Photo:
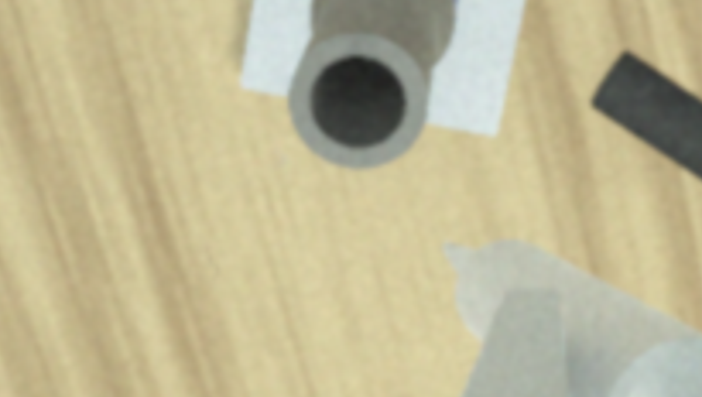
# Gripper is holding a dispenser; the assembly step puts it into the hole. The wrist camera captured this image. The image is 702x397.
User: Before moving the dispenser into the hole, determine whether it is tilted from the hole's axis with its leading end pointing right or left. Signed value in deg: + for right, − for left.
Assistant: -7
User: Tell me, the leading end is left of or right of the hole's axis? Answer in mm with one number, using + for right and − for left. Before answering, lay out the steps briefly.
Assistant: Leading end at (447, 247), hole at (358, 102)
Gap along the axis ≈ 28.2 mm
Pushed straight in, it lands at (451, 181)
Its miss has a component of 105.6 px right
Scale that way ≈ 6.41 px/mm
Offset = 105.6 / 6.41 = 16.5 mm
So: +16.5
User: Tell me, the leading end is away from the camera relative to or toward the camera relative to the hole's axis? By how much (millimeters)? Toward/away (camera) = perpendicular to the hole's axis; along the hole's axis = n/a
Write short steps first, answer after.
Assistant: Leading end at (447, 247), hole at (358, 102)
Gap along the axis ≈ 28.2 mm
Pushed straight in, it lands at (451, 181)
Its miss has a component of 62.1 px away from the camera
Scale that way ≈ 6.09 px/mm
Offset = 62.1 / 6.09 = 10.2 mm
So: Away, 10.2 mm
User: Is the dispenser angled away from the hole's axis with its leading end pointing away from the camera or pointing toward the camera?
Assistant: Away
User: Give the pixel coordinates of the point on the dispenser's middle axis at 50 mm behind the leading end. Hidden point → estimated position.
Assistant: (515, 297)
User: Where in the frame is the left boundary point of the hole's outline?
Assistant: (309, 94)
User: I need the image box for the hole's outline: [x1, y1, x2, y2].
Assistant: [309, 55, 406, 148]
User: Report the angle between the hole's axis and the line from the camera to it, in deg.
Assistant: 17°
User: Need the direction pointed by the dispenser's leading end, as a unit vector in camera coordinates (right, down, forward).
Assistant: [-0.17, 0.00, 0.99]
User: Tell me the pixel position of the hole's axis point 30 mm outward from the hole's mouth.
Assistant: (340, 164)
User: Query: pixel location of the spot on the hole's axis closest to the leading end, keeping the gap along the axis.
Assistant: (341, 159)
